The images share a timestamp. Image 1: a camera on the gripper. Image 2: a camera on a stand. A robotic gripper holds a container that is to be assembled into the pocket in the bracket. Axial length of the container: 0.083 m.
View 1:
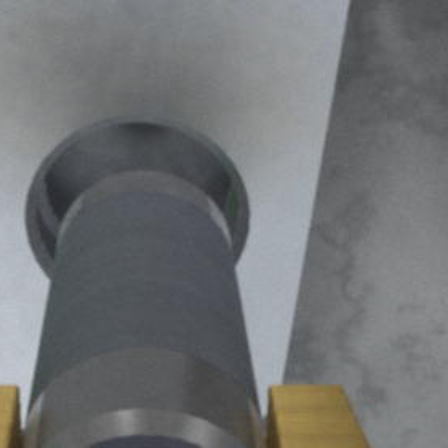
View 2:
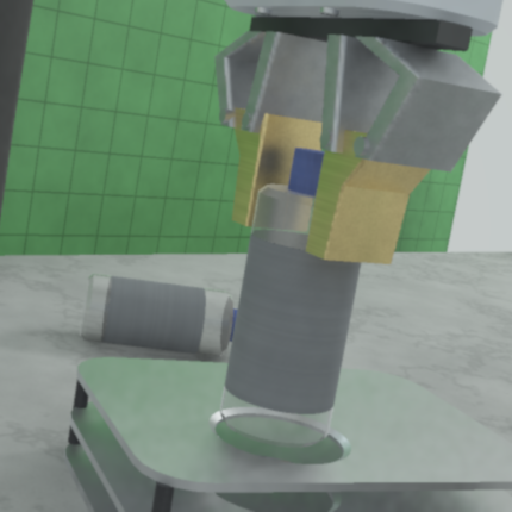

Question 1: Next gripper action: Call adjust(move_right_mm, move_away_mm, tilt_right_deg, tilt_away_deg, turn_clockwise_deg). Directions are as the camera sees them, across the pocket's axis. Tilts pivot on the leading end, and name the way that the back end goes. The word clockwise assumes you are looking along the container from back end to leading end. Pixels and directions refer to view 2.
adjust(2.4, 3.2, 0, 0, 0)
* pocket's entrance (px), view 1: [137, 220]
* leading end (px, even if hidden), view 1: [143, 244]
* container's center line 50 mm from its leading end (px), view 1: [143, 418]
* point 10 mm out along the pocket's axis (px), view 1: [137, 245]
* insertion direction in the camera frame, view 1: [0.00, -0.31, 0.95]
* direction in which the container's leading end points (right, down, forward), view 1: [0.00, -0.31, 0.95]
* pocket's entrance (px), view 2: [279, 433]
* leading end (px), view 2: [272, 427]
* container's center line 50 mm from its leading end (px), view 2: [302, 264]
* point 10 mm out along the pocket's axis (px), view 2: [285, 402]
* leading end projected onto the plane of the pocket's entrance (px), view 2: [271, 435]
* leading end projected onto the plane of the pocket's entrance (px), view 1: [143, 237]

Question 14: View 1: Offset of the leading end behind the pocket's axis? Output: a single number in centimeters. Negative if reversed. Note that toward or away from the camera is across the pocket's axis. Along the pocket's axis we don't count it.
0.4
